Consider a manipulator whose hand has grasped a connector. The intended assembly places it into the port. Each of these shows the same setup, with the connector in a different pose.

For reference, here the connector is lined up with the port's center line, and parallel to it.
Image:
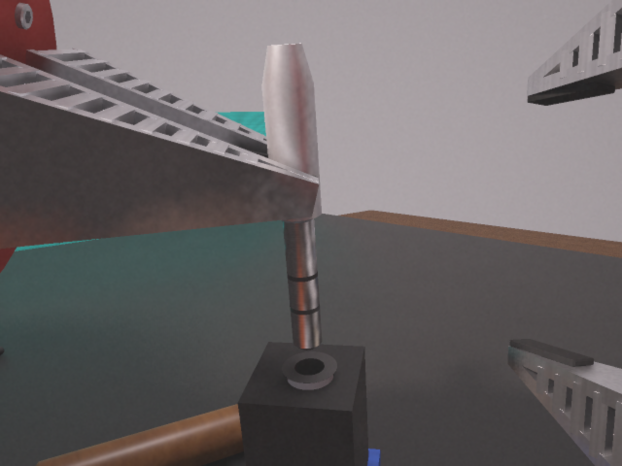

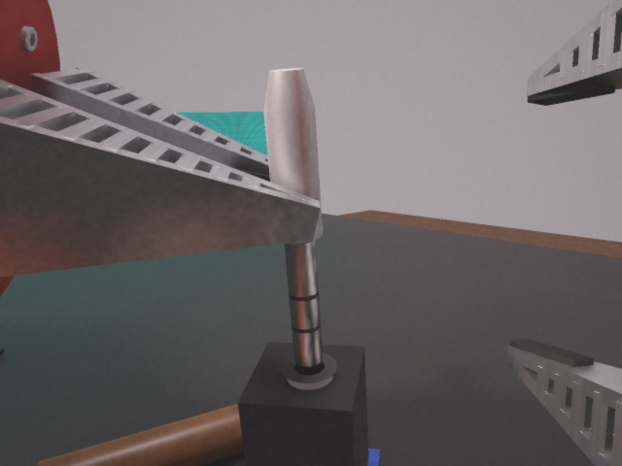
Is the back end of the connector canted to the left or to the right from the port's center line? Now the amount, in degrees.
0.0°

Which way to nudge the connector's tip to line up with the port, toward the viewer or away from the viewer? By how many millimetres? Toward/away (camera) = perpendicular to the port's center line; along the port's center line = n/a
0 mm
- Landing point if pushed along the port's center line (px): (309, 366)

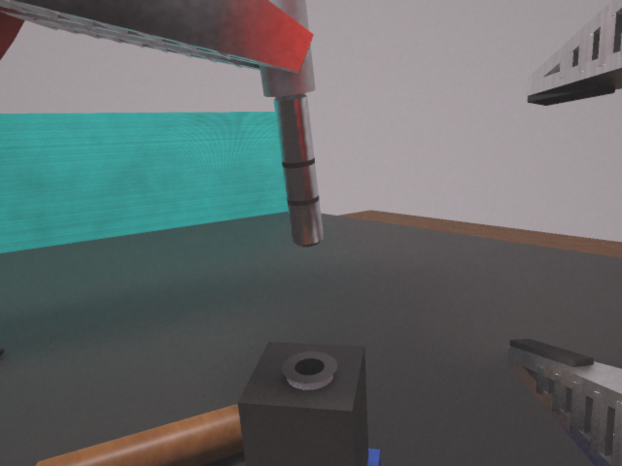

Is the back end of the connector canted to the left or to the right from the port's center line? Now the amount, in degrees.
Left, 2.9°
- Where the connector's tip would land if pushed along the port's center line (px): (317, 366)

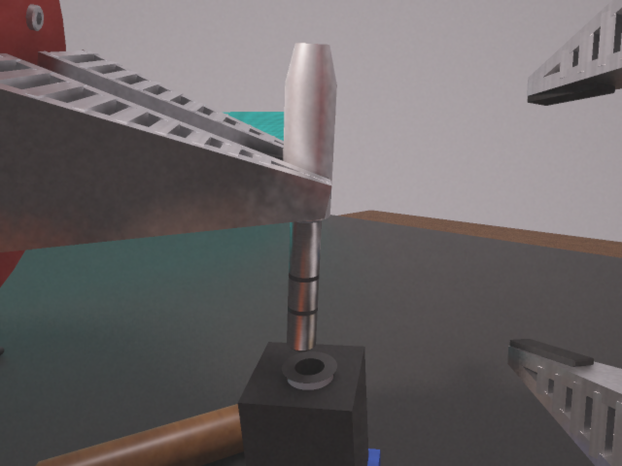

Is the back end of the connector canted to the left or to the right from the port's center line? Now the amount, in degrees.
Right, 6.0°

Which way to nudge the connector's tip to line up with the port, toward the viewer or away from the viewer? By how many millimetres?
Away, 1 mm
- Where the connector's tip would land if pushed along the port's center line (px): (303, 369)

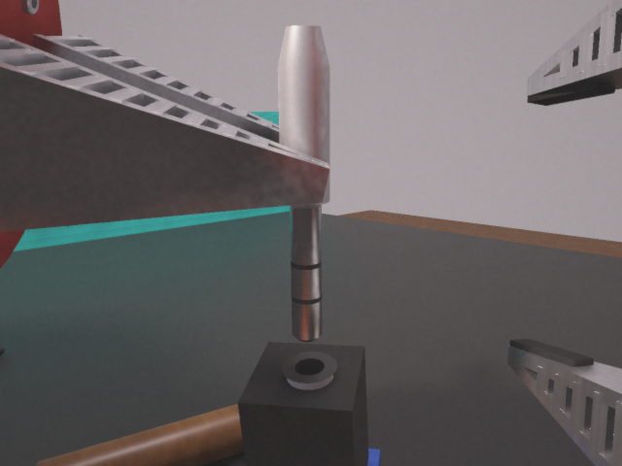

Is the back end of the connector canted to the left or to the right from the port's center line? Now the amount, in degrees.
Right, 3.3°

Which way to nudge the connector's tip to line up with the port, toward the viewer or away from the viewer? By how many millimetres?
Away, 2 mm
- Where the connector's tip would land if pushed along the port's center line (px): (309, 371)

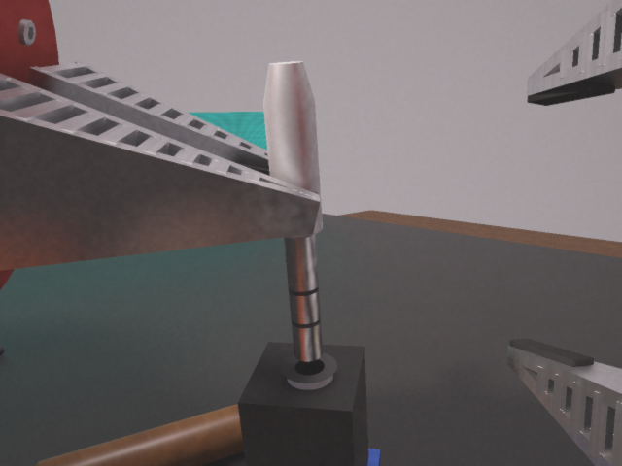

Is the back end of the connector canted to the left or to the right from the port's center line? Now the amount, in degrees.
0.0°

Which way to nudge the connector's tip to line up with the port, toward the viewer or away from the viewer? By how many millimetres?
0 mm
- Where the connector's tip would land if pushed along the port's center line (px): (309, 366)

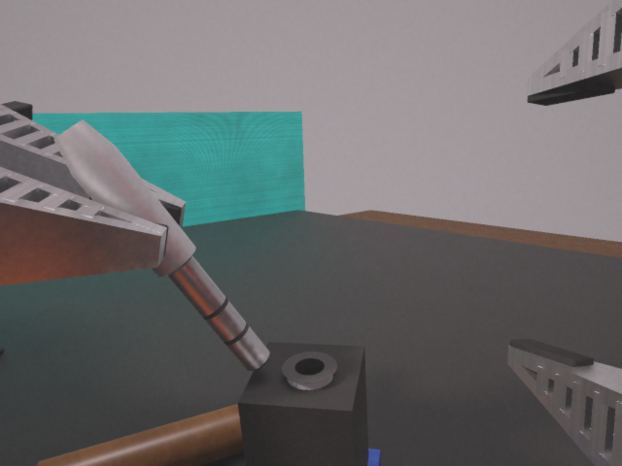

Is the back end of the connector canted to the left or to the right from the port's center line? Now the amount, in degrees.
Left, 28.8°

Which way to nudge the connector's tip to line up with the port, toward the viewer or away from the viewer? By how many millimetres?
Toward, 2 mm
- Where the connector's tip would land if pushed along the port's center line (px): (260, 367)

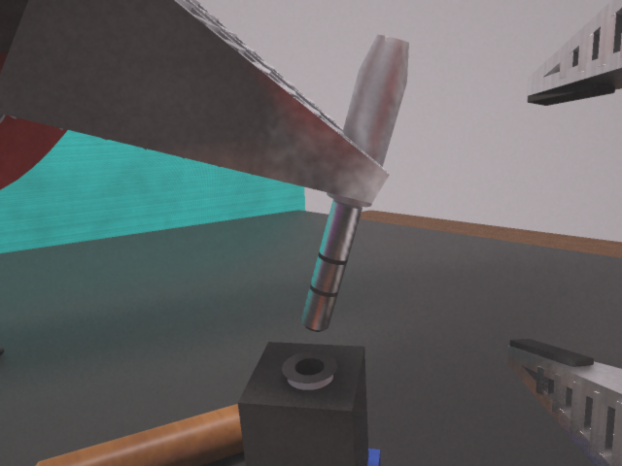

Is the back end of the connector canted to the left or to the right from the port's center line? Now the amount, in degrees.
Right, 17.7°

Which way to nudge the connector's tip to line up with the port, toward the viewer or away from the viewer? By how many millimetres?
Toward, 3 mm
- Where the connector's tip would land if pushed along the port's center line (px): (316, 358)
